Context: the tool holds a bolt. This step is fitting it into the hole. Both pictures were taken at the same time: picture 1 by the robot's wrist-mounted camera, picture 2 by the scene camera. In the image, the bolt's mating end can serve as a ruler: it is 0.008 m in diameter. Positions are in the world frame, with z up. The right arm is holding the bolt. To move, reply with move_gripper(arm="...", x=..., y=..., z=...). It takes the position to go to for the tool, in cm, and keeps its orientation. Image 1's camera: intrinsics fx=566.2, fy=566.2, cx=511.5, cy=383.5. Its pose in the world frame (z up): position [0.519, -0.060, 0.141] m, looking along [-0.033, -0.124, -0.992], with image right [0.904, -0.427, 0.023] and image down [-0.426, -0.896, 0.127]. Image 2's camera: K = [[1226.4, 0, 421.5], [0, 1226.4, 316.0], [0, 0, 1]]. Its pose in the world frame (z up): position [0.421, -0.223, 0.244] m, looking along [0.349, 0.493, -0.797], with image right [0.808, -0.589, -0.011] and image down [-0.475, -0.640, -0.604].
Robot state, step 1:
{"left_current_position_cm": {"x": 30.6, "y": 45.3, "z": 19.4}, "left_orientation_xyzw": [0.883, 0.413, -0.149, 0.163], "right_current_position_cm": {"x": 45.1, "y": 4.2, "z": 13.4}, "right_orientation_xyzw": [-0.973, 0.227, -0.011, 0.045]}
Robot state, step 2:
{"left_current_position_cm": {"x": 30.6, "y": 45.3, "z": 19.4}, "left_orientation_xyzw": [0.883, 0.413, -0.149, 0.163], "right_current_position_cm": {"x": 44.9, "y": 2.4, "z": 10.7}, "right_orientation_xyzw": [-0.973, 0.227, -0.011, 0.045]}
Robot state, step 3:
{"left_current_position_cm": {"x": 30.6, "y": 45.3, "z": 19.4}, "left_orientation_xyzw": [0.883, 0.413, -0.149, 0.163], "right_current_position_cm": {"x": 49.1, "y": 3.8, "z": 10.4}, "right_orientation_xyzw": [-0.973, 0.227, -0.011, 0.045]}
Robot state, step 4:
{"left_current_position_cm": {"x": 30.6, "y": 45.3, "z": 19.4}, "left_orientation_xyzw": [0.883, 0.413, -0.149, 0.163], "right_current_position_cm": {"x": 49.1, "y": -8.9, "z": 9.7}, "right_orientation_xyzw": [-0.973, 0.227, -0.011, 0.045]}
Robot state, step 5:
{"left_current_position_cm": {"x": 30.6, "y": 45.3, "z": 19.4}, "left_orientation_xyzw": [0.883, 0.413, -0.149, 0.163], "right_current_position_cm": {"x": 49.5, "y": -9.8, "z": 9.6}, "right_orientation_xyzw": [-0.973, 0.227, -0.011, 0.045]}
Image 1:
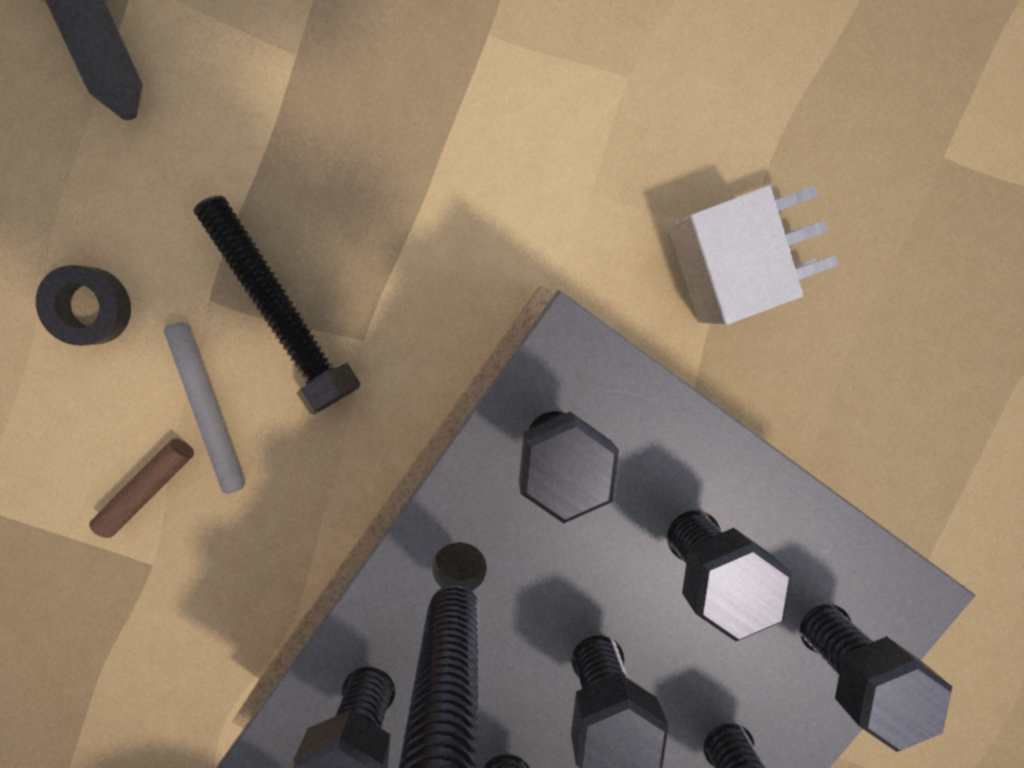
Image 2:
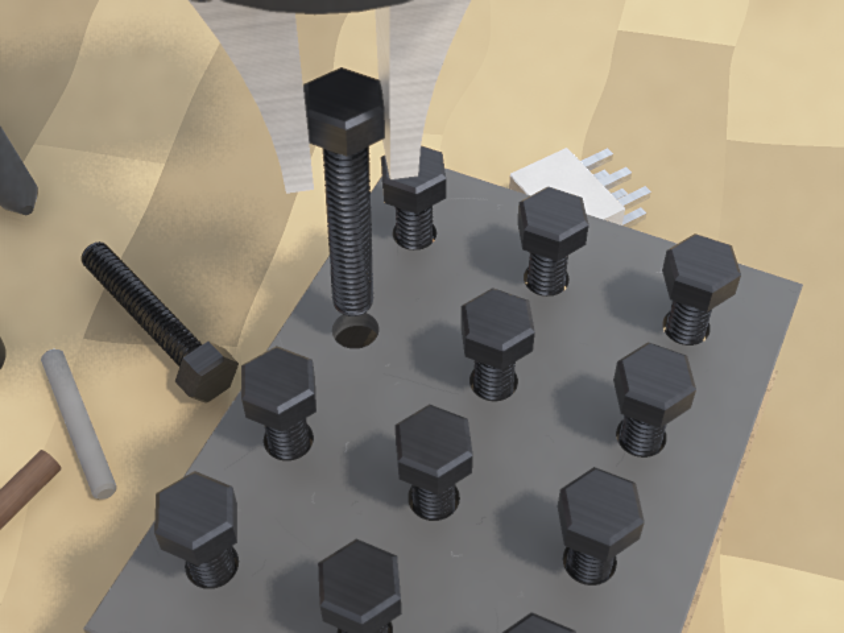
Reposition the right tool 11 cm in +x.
move_gripper(arm="right", x=60.5, y=-9.8, z=9.6)

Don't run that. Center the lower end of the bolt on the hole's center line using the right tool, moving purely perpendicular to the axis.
move_gripper(arm="right", x=49.6, y=-9.7, z=9.6)

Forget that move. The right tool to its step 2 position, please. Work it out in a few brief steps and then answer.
Now at {"x": 49.5, "y": -9.8, "z": 9.6}
Move by {"x": -4.6, "y": 12.2, "z": 1.1}
x: 49.5 - 4.6 = 44.9
y: -9.8 + 12.2 = 2.4
z: 9.6 + 1.1 = 10.7
=> move_gripper(arm="right", x=44.9, y=2.4, z=10.7)
